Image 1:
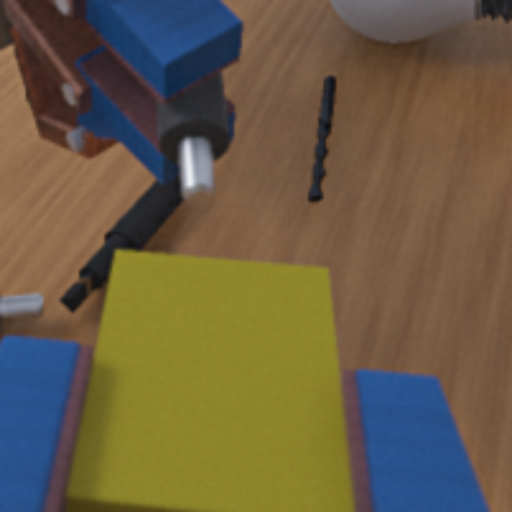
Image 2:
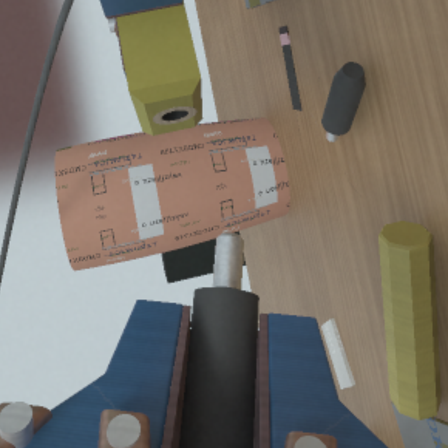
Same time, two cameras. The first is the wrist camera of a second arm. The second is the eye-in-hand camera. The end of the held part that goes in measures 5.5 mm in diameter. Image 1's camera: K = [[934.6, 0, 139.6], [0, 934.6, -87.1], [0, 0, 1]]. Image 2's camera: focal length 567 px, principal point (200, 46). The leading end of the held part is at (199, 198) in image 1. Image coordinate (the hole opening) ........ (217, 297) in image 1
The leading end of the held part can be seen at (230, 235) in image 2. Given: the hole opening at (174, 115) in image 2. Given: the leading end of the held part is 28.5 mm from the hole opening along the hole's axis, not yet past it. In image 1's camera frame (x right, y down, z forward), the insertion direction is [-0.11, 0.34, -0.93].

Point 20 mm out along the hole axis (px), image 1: (222, 201)
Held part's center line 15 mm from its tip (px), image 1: (193, 125)
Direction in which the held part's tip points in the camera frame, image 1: [0.02, 0.61, -0.79]
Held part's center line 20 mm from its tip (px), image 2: (222, 348)
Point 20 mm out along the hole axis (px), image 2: (192, 203)
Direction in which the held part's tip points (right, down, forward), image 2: [0.10, -0.82, 0.56]
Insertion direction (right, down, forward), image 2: [-0.21, -0.87, 0.44]
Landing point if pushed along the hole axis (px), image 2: (200, 104)
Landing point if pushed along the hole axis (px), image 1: (188, 331)
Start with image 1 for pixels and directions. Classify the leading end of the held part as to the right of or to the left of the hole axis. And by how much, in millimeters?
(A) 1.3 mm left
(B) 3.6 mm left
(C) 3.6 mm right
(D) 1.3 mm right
B
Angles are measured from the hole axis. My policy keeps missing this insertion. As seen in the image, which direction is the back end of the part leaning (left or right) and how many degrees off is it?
Left, 8 degrees
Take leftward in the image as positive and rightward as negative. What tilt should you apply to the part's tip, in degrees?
8°
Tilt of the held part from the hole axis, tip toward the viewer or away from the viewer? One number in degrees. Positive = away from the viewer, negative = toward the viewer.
+17
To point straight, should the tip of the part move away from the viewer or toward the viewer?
toward
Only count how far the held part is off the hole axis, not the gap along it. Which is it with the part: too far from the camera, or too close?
Too far from the camera, 6.2 mm.
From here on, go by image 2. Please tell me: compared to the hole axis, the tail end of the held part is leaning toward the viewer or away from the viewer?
Toward
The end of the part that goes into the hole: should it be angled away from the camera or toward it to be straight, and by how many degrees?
Toward the camera, 9°
